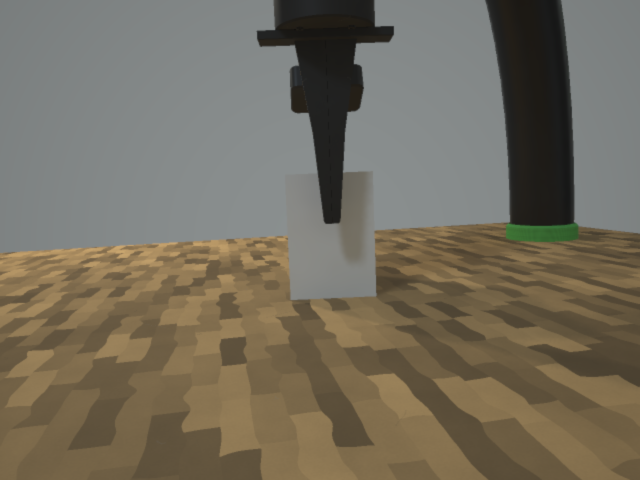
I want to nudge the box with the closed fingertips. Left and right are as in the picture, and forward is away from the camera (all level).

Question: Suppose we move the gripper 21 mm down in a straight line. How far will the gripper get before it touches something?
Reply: All the way
